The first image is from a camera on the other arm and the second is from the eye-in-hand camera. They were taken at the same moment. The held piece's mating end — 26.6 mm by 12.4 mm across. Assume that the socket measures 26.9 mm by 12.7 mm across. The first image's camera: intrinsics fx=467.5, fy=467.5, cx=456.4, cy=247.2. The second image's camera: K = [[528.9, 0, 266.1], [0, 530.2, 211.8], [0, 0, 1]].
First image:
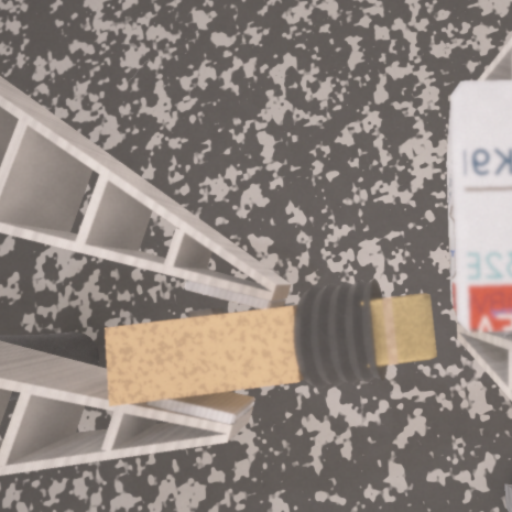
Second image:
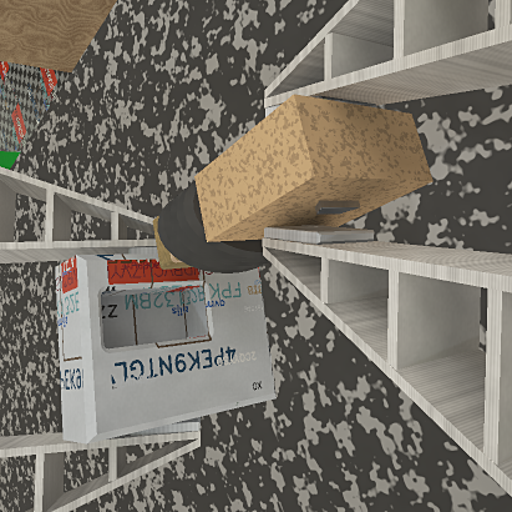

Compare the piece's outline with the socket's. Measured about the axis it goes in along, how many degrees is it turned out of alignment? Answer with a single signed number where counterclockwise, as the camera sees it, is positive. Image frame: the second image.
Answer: +2 degrees
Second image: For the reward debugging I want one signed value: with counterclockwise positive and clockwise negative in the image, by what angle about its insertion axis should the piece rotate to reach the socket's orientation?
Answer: -2°
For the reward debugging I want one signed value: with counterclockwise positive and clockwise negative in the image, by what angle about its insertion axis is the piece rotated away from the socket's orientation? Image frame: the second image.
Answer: 2°
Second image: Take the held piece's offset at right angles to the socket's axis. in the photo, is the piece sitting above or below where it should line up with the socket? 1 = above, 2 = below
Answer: 1
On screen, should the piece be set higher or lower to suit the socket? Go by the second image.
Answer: lower
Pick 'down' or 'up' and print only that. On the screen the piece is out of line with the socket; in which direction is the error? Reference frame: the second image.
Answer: up
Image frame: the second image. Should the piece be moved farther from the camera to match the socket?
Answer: No
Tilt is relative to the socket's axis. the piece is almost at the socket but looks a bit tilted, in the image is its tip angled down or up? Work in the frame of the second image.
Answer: its tip is angled down.
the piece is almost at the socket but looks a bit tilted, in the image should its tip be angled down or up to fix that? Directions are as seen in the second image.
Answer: its tip should be angled up.
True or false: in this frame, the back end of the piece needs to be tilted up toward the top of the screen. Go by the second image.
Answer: False
